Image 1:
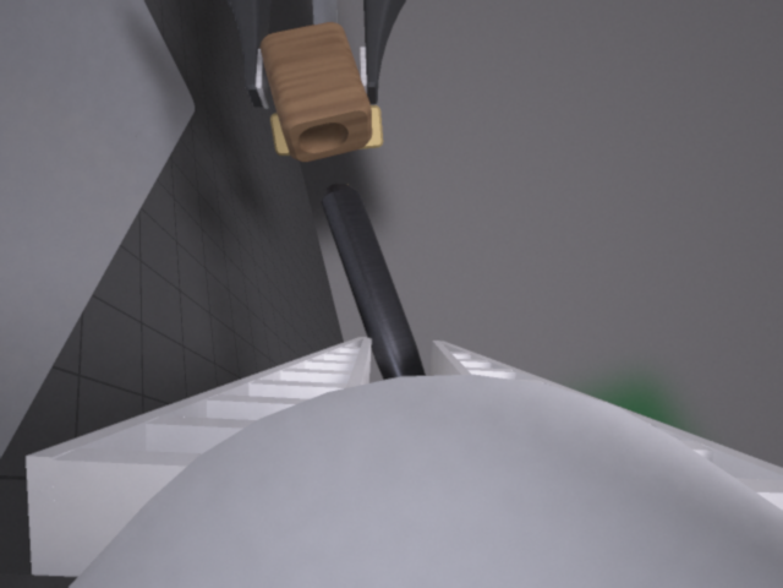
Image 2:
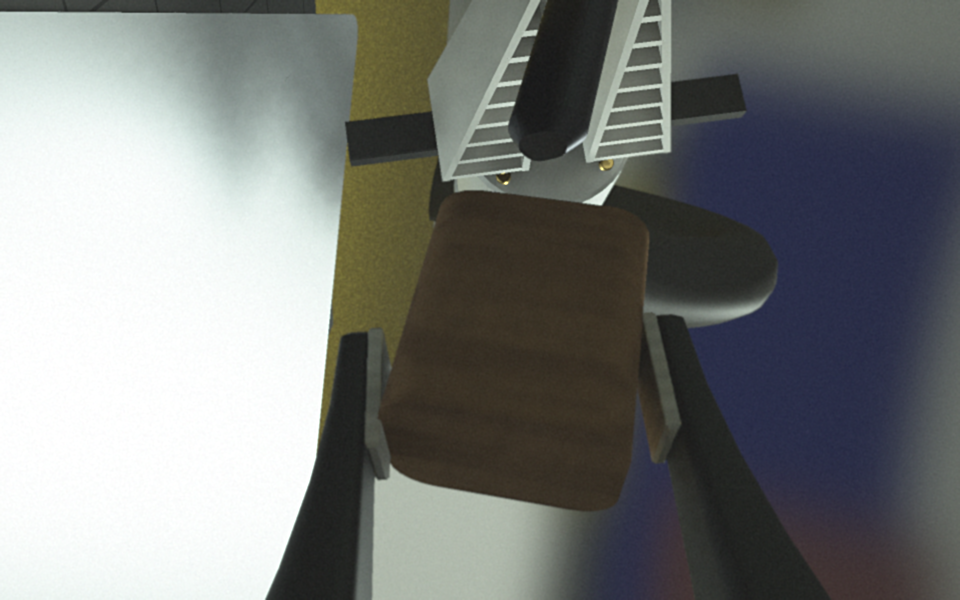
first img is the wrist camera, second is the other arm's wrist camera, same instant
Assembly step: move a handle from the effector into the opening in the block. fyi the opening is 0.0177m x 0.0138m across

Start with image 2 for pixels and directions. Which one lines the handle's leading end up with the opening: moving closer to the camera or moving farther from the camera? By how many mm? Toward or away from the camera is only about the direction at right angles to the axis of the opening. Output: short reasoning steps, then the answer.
Leading end at (542, 146), opening at (525, 242)
Gap along the axis ≈ 18.6 mm
Pushed straight in, it lands at (525, 230)
Its miss has a component of 12.3 px closer to the camera
Scale that way ≈ 4.25 px/mm
Offset = 12.3 / 4.25 = 2.9 mm
So: 2.9 mm farther
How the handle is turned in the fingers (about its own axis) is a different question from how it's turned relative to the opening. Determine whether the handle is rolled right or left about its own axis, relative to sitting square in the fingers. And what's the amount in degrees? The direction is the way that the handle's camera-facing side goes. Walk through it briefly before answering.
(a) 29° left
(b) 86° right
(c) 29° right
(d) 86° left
Across its leading end, its midline runs from (520, 152) to (565, 141)
Square in the fingers, that would run from (517, 142) to (567, 150)
So it's rolled about 29° left
So: a
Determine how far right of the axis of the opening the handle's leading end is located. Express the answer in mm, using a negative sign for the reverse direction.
-0.5
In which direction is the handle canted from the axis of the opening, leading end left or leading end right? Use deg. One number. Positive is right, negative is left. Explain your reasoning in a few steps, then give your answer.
Leading end at (542, 146)
30 mm back along its center line: (573, 33)
If it were straight, that would be at (565, 38)
The difference has a component of 7.3 px right
At about 5.33 px/mm, that's 7.3 / 5.33 = 1.4 mm
Its back end leans asin(1.4 / 30) = 3° that way, so its leading end points left
So: -3
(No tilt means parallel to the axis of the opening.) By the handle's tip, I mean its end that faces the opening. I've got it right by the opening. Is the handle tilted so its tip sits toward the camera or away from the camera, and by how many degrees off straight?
Tip away from the camera, 3°
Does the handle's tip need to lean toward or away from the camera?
It needs to lean toward the camera.
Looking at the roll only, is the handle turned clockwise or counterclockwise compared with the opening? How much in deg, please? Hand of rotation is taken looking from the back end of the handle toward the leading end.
29° clockwise
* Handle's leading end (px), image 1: (337, 188)
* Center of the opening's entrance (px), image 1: (323, 138)
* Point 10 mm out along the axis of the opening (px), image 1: (330, 162)
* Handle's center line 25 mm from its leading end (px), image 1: (361, 254)
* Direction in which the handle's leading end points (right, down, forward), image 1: [-0.34, -0.91, 0.23]
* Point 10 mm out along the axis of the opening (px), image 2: (535, 196)
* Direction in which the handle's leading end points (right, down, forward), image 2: [-0.23, 0.81, -0.54]
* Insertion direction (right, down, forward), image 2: [-0.18, 0.79, -0.58]
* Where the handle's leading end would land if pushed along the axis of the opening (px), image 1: (324, 143)
